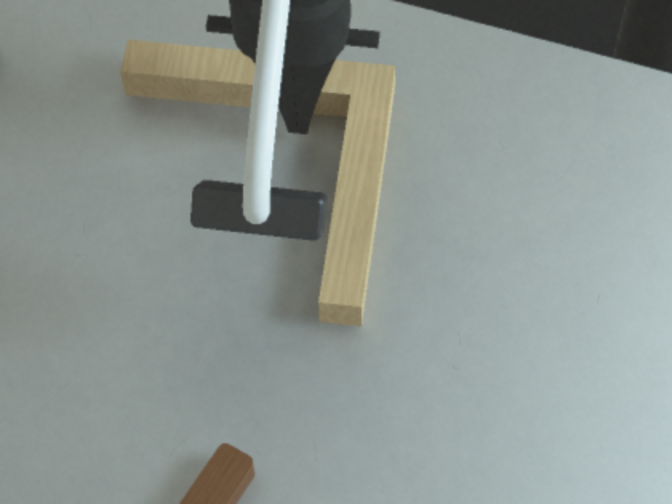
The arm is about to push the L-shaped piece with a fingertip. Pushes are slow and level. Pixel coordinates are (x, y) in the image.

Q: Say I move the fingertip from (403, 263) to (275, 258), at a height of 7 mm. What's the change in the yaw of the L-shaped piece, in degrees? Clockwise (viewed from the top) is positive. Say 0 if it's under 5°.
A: 27
